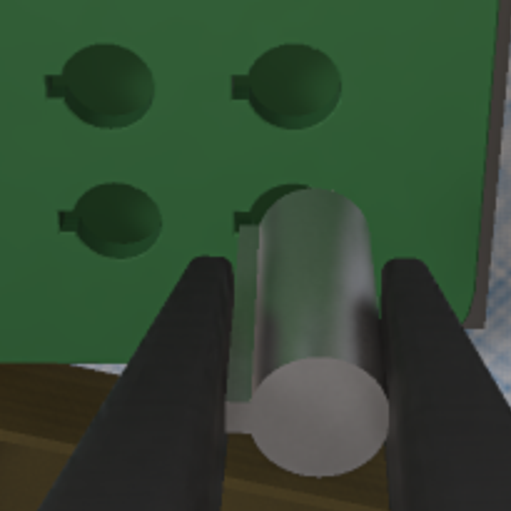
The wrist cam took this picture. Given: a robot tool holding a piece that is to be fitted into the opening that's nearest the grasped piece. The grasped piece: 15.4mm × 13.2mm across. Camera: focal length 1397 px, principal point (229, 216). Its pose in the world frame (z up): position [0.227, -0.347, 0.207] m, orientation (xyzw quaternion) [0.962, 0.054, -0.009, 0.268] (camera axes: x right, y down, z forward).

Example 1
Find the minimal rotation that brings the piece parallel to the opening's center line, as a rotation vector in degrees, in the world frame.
[6, 0, 0]
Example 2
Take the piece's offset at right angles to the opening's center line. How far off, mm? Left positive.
-2.6 mm
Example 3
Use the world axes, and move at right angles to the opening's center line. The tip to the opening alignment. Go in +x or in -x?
-x
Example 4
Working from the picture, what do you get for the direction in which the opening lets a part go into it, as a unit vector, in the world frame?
[0.00, 0.00, -1.00]
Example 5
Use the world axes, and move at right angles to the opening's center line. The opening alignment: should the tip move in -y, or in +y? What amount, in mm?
-y, 0.5 mm
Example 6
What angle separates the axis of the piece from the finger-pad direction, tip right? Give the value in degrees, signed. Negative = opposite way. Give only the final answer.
-0.8
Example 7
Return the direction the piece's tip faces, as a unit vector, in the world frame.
[0.00, -0.10, -0.99]
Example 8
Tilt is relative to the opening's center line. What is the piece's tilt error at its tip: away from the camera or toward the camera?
The tip is off by 5.8° away from the camera.
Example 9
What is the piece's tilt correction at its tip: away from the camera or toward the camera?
The tip needs 5.8° toward the camera.
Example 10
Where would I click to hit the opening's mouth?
(294, 88)
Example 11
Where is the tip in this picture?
(313, 239)
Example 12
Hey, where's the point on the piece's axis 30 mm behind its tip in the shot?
(317, 373)
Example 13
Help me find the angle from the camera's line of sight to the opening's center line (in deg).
25.7°
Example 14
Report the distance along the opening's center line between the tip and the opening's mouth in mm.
41.3 mm
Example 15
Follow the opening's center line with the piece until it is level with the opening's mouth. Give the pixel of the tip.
(312, 87)
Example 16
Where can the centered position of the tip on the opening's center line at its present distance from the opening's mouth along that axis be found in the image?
(291, 240)
